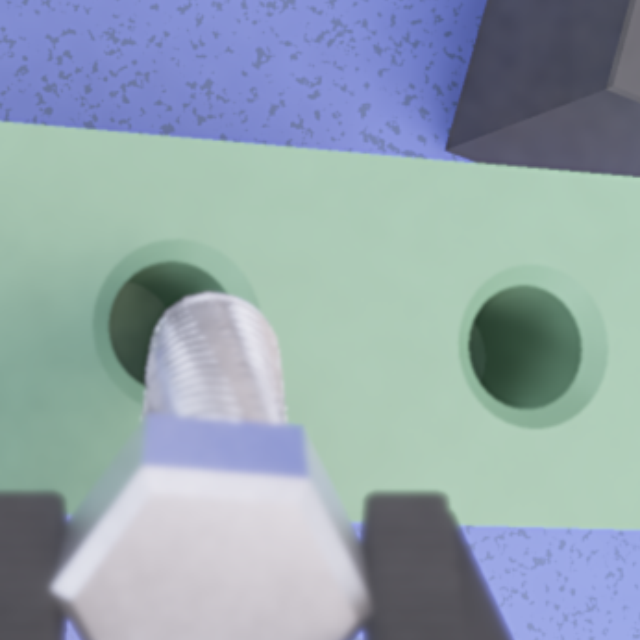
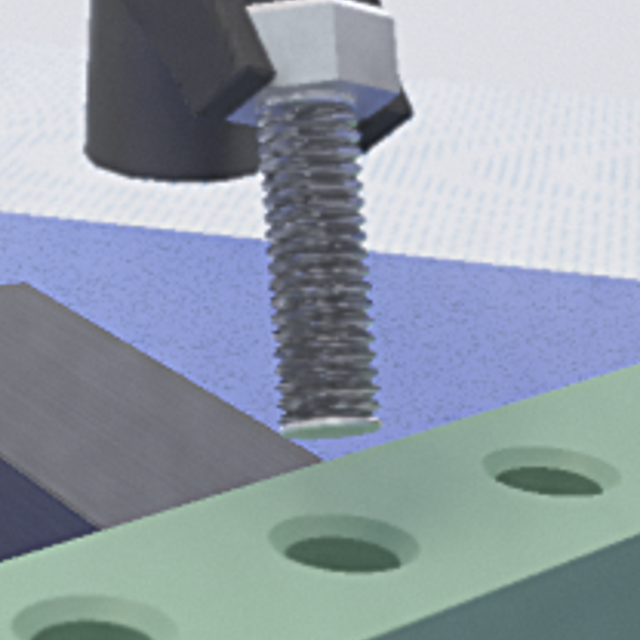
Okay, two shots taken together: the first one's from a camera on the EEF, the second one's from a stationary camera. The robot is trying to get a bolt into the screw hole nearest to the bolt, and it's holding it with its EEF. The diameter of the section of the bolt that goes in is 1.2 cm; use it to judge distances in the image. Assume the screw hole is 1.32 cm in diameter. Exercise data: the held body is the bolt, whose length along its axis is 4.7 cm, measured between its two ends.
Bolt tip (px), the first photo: (214, 351)
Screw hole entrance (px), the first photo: (178, 326)
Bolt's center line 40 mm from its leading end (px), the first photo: (214, 557)
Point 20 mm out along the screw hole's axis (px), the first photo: (237, 312)
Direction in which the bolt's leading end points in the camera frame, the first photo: [0.00, -0.32, 0.95]
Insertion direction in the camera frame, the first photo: [-0.28, 0.08, 0.96]
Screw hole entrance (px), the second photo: (343, 542)
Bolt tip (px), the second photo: (331, 432)
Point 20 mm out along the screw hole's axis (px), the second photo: (359, 373)
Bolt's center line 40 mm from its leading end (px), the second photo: (304, 83)
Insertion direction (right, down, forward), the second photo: [-0.06, 0.94, 0.33]
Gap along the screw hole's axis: 12.2 mm
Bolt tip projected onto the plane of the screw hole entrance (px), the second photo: (322, 534)
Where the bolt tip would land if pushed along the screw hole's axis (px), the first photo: (179, 356)
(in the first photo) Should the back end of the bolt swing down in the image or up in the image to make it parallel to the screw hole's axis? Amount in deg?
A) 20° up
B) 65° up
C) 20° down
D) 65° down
A
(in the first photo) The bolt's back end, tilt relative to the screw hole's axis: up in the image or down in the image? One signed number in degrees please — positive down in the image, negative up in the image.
20
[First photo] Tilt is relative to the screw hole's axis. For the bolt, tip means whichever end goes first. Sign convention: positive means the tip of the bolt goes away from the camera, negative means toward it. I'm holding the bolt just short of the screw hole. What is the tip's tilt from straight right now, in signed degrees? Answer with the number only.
20
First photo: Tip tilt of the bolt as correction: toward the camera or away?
As correction, the tip should be tilted 20° toward the camera.
